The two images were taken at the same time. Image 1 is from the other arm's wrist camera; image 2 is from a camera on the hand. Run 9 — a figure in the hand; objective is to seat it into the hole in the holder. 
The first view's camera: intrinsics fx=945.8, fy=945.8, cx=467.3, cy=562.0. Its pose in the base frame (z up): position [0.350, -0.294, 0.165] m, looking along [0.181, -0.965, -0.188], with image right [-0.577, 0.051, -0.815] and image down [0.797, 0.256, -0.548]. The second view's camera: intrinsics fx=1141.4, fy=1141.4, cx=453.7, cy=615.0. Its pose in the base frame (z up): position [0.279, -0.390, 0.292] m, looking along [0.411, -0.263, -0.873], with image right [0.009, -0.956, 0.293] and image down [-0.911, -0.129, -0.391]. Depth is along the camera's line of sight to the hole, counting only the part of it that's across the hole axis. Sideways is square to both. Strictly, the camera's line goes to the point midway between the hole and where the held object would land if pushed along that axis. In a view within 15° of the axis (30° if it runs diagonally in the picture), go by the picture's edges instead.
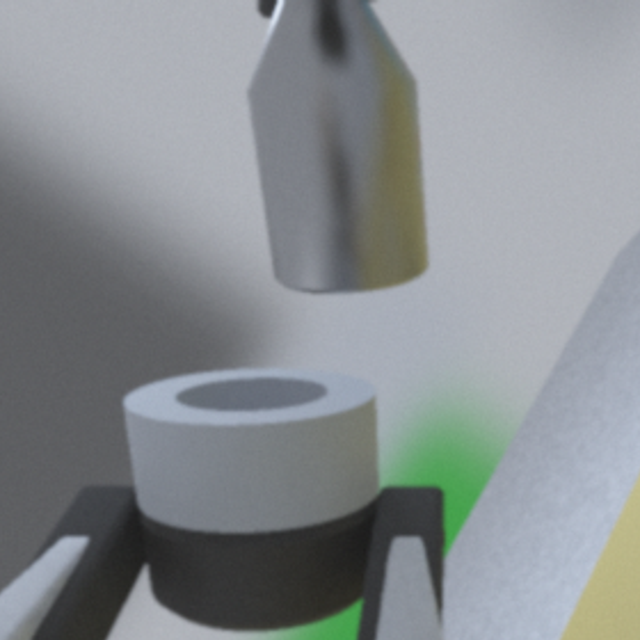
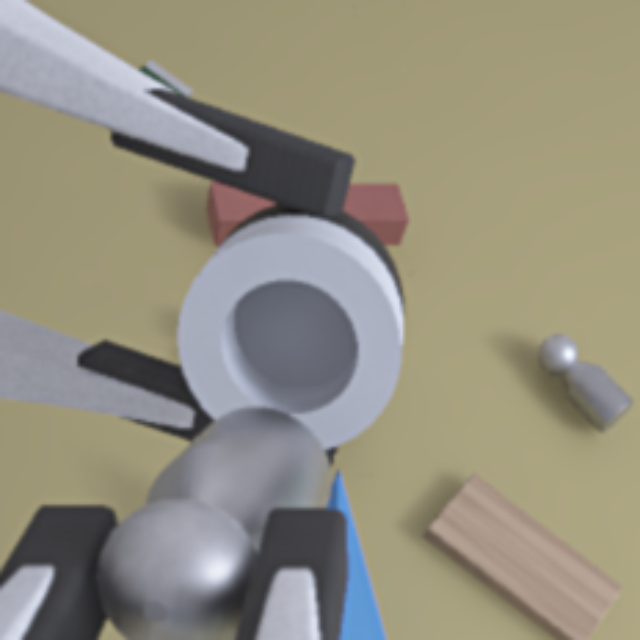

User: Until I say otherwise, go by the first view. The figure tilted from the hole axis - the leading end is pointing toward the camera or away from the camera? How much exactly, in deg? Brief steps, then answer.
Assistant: If it were straight, the figure would be seen about 84° from end-on
It's seen about 77° from end-on
Its rear end leans 84 - 77 = 7° toward the camera, so its leading end points away from the camera
Final answer: 7 degrees away
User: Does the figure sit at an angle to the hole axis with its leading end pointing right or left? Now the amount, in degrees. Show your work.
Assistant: Leading end at [352, 274]
20 mm back along its center line: [330, 66]
If it were straight, that would be at [343, 66]
The difference has a component of 14.3 px left
At about 10.2 px/mm, that's 14.3 / 10.2 = 1.4 mm
Its rear end leans asin(1.4 / 20) = 4° that way, so its leading end points right
Final answer: 4 degrees right
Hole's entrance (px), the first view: [253, 393]
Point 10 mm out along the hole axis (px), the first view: [244, 302]
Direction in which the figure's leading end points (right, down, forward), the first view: [0.05, 0.86, 0.51]
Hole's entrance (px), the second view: [290, 348]
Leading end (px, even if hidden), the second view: [263, 474]
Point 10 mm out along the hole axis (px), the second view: [281, 373]
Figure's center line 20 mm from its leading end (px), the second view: [217, 532]
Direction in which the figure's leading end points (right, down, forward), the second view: [0.09, -0.41, 0.91]
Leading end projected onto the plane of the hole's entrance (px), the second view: [275, 436]
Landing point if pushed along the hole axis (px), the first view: [358, 391]
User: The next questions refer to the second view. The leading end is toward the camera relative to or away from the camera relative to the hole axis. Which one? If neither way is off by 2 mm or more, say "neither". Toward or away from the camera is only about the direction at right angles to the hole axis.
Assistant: Away
